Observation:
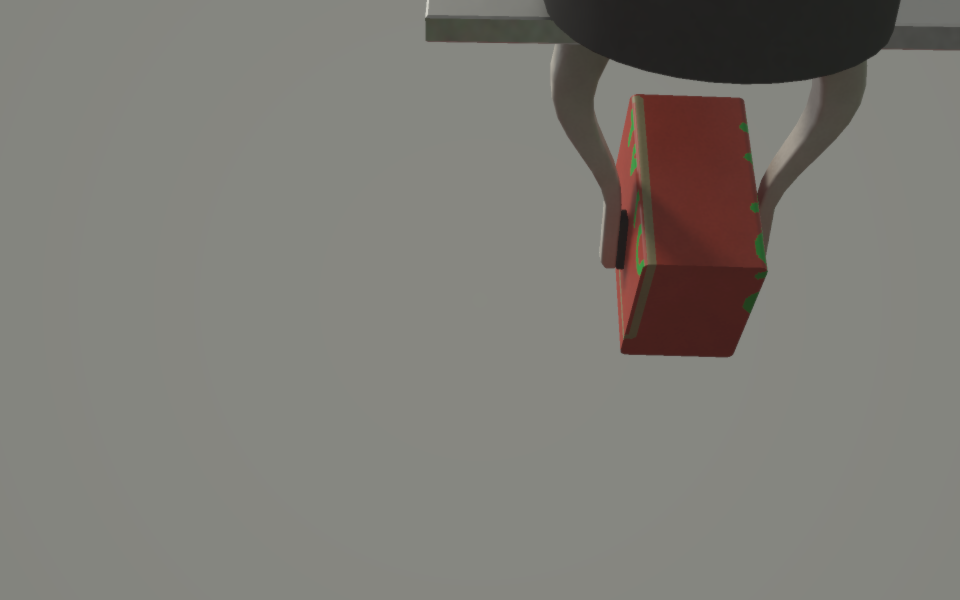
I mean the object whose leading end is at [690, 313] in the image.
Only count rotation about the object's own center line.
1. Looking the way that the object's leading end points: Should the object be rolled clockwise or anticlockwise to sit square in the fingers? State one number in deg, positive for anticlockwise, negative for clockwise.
-2
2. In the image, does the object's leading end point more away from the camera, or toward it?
Toward
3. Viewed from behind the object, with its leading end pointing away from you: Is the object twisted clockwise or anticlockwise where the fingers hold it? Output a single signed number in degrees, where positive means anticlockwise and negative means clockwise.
+2
